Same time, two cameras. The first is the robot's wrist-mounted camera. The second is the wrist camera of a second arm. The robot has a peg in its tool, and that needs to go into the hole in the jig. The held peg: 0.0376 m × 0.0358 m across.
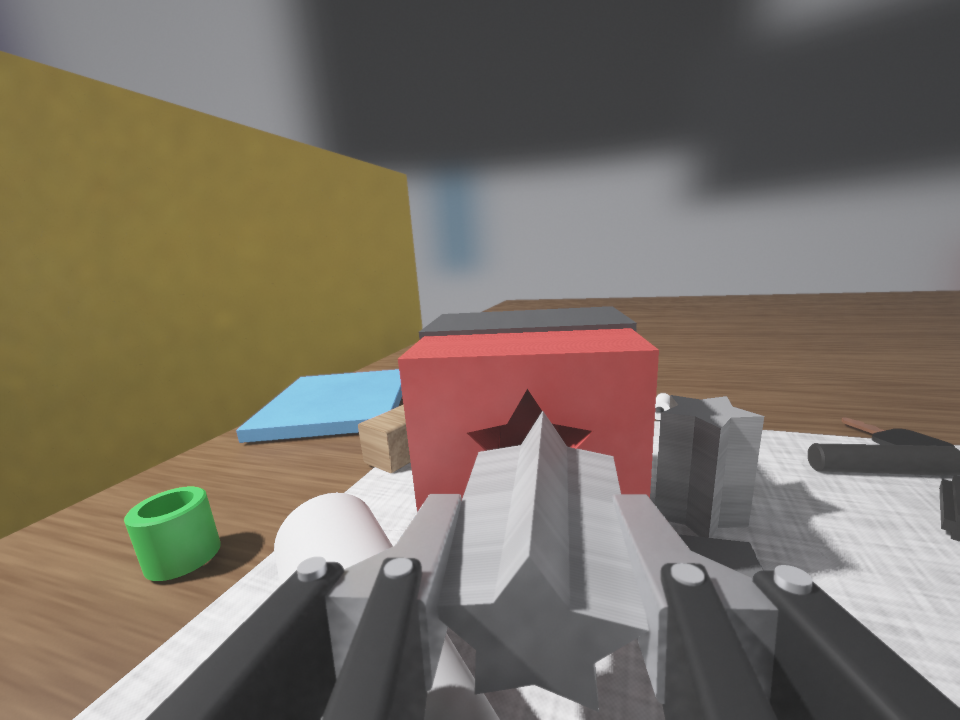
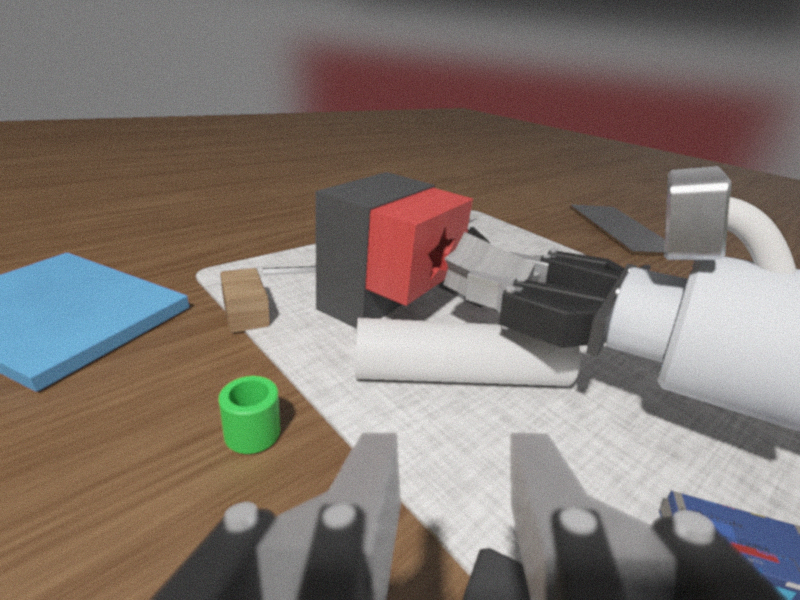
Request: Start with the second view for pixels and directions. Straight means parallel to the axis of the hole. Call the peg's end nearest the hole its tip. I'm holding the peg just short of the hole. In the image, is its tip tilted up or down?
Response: Up

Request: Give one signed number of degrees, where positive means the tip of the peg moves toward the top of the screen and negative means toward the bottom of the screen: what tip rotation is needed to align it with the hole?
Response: -6

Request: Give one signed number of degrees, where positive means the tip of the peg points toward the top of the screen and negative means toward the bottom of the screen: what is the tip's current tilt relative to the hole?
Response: 6

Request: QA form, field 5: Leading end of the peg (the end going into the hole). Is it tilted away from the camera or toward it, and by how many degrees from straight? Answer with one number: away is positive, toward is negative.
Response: 2°

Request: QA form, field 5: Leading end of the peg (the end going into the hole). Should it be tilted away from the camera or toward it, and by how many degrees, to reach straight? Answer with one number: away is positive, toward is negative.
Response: -2°

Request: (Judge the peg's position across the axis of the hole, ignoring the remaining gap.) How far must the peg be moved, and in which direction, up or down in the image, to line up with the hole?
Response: 0.7 mm down

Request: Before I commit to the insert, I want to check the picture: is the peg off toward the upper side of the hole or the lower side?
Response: It's off toward the upper side in the picture.

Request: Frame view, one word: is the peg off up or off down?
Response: up

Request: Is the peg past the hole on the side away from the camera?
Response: Yes
